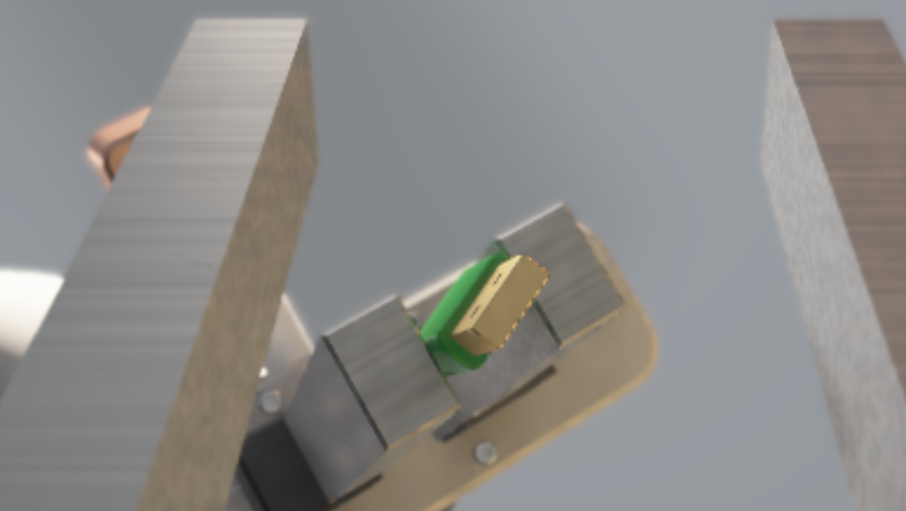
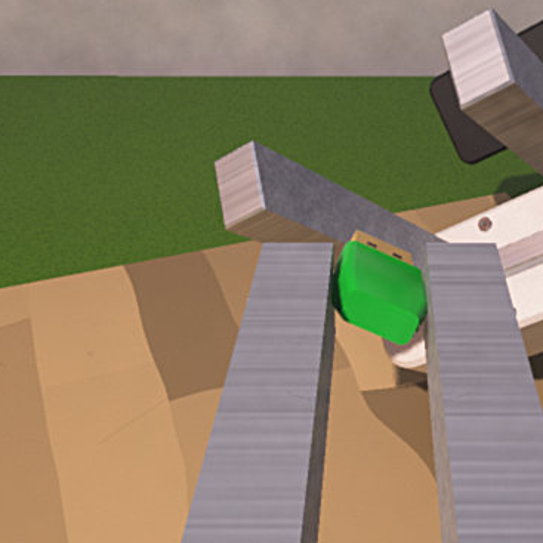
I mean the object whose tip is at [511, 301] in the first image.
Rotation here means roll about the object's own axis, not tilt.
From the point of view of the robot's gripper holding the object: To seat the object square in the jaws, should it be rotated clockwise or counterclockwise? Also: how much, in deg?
Counterclockwise, 25°
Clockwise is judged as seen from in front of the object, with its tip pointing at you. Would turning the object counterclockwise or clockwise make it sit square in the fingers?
Clockwise
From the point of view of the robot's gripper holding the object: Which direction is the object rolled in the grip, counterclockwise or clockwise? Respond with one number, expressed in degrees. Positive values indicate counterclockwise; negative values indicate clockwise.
-25
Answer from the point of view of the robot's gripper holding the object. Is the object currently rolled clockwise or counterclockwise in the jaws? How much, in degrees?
Clockwise, 25°
